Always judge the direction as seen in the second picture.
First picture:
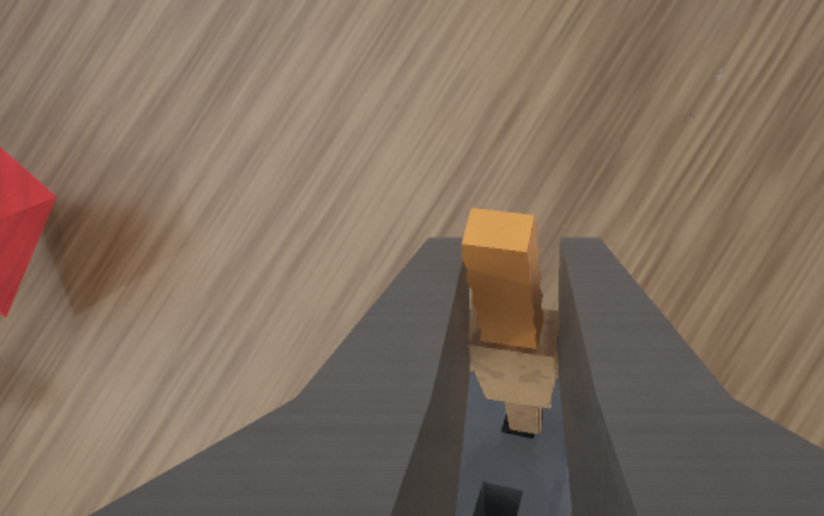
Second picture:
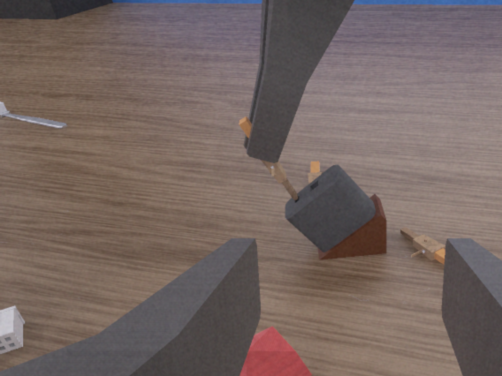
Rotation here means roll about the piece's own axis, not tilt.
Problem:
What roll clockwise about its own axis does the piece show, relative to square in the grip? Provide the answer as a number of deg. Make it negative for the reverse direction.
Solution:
11
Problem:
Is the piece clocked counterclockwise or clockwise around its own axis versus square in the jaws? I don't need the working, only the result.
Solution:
clockwise
